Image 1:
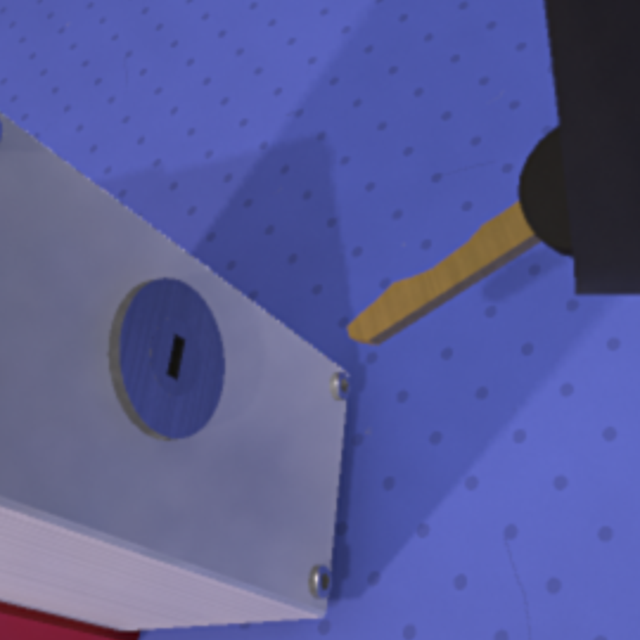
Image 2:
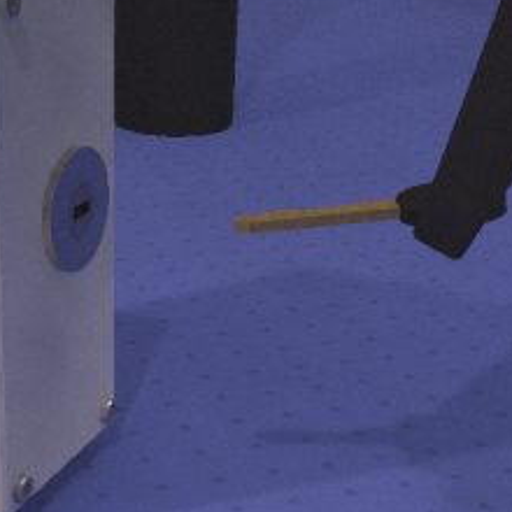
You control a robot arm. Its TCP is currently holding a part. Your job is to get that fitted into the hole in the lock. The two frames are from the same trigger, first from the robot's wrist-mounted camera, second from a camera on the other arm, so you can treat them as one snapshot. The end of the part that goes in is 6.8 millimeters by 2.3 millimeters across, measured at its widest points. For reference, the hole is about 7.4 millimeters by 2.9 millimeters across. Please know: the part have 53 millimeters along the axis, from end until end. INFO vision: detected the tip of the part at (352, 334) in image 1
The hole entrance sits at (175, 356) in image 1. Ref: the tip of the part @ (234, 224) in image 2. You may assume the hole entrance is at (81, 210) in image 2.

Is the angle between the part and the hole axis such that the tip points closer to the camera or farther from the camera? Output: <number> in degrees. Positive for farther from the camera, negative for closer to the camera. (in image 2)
-15.3

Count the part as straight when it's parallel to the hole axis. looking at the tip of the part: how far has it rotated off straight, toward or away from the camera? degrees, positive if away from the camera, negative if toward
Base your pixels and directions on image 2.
-15.3°

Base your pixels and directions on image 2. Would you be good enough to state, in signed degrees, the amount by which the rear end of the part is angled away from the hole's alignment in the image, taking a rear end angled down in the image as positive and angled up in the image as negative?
-14.6°

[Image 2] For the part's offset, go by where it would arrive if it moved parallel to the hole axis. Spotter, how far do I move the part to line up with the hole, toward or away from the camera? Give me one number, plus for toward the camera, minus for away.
-4 mm
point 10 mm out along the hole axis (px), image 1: (226, 348)
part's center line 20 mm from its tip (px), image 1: (460, 265)
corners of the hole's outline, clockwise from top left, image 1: (174, 333), (185, 340), (177, 380), (166, 374)
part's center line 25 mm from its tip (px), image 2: (360, 212)
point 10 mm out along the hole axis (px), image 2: (124, 217)
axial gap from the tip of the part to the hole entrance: 35 mm
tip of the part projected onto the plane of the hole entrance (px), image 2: (73, 199)
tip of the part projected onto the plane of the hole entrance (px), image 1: (159, 368)
